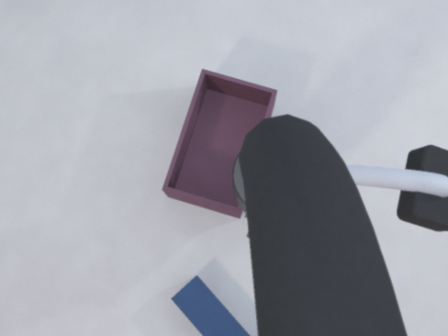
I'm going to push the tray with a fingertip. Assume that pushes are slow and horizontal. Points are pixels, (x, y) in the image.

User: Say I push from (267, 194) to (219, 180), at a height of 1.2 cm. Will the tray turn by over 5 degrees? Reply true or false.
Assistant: true
